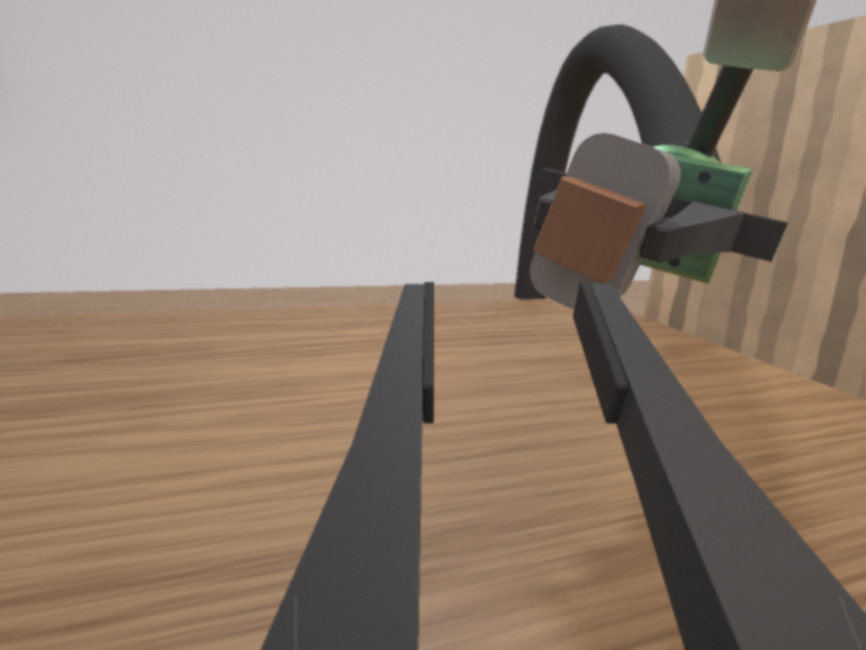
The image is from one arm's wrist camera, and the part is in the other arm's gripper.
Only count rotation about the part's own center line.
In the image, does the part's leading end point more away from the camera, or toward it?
toward

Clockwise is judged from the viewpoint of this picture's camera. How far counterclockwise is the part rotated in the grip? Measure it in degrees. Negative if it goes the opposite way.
-7

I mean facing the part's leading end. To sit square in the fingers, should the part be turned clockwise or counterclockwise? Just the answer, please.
counterclockwise

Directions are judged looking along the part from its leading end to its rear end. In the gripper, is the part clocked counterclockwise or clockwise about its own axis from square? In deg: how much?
clockwise, 7°
